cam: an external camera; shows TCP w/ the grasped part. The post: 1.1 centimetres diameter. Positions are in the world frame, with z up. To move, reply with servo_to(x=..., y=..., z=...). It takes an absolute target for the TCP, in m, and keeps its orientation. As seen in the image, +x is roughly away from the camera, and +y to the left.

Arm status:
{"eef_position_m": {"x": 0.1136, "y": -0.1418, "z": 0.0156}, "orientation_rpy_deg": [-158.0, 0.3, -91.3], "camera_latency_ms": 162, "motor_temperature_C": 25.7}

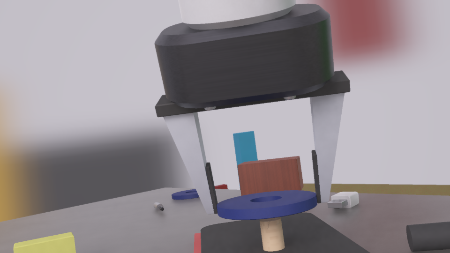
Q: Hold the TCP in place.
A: servo_to(x=0.1136, y=-0.1418, z=0.0156)
